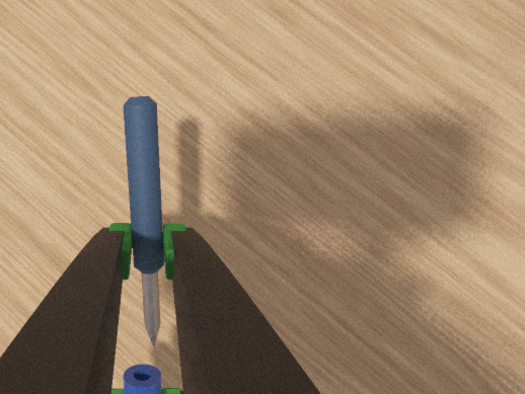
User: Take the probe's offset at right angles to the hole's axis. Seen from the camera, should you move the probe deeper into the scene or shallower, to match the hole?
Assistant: Shallower
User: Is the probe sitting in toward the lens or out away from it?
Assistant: out
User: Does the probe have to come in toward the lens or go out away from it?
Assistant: in
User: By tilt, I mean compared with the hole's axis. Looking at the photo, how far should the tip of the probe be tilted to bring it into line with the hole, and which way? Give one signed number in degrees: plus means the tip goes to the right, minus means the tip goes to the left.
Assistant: -2.4°
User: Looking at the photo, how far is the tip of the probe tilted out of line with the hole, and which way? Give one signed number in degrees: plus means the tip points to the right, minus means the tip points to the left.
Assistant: 2.4°
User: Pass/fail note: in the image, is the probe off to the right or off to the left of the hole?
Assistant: Off to the right
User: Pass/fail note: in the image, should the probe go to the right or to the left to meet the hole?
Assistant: To the left
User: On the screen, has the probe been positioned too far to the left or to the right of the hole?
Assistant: It has been positioned too far to the right.
